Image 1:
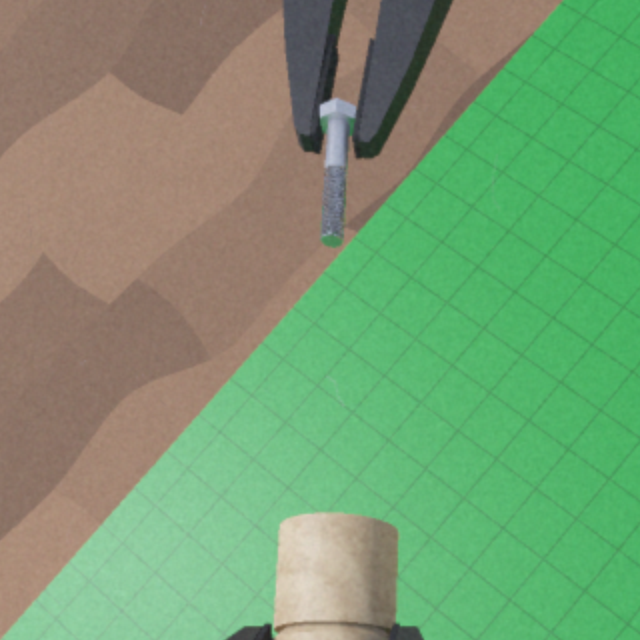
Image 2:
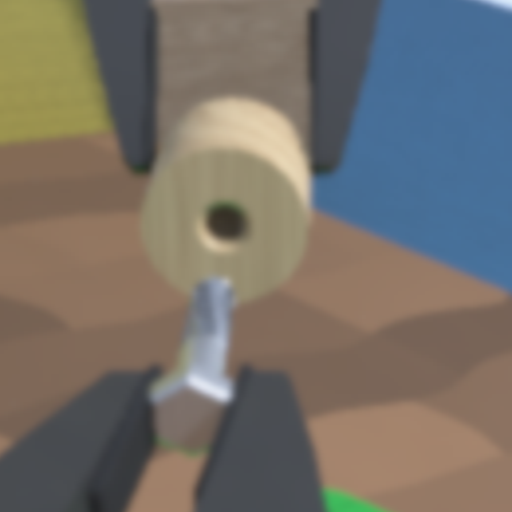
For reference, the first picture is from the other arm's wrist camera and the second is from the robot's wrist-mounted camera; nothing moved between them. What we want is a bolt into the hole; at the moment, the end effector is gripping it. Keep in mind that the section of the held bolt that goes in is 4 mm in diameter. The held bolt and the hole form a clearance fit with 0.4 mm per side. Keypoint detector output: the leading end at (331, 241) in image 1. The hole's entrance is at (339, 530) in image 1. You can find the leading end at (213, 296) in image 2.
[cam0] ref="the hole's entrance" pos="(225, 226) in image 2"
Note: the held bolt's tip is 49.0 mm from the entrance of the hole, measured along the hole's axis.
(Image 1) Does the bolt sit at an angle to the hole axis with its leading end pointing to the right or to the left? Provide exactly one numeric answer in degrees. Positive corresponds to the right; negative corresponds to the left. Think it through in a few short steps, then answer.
Leading end at (331, 241)
20 mm back along its center line: (337, 142)
If it were straight, that would be at (336, 141)
The difference has a component of 1.1 px to the right
At about 5.78 px/mm, that's 1.1 / 5.78 = 0.2 mm
Its back end leans asin(0.2 / 20) = 1° that way, so its leading end points to the left
Answer: -1

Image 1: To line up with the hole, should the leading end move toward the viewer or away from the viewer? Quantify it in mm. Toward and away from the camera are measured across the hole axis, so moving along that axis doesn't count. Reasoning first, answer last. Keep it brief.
Image 1: leading end at (331, 241), hole at (339, 530)
Image 2: leading end at (213, 296), hole at (225, 226)
Let g be the gap along the axis, d the offset away from image 1's camera, and s the offset to the right in image 1
s ≈ -3.6 mm
In image 1 it looks 49.6 mm out along the axis: 0.96 g - 0.28 d = 49.6
In image 2 it looks 6.6 mm out along the axis: 0.32 g + 0.88 d + 0.34 s = 6.6
Solving: g = 49.1 mm, d = -8.9 mm
Answer: 8.9 mm away
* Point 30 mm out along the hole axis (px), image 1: (346, 368)
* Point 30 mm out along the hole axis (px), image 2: (209, 318)
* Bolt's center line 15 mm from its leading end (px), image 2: (201, 361)
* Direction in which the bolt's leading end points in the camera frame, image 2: [-0.11, -0.35, 0.93]
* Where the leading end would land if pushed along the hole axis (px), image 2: (237, 149)
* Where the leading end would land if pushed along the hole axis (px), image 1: (318, 513)
